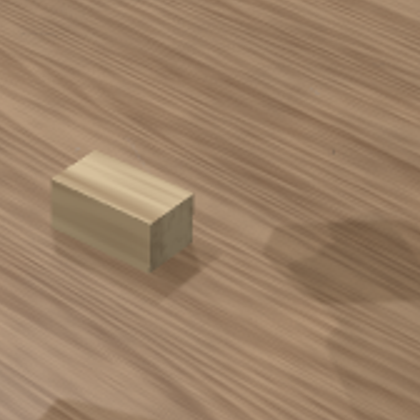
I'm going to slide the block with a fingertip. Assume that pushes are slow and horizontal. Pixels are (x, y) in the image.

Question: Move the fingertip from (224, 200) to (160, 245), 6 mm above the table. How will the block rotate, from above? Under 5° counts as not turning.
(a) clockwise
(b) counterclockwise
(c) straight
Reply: a
